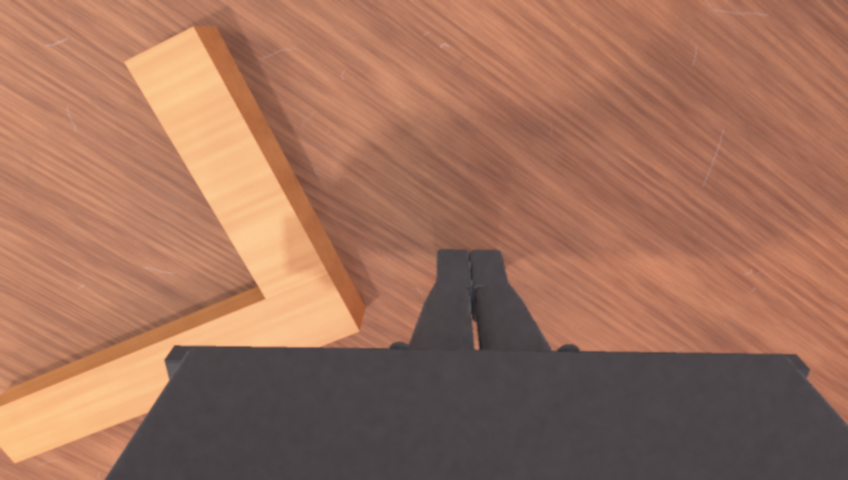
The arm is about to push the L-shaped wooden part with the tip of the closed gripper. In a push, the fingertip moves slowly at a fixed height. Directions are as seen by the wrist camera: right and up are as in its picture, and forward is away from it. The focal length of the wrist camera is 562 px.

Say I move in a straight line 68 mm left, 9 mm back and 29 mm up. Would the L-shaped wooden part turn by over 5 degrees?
Yes
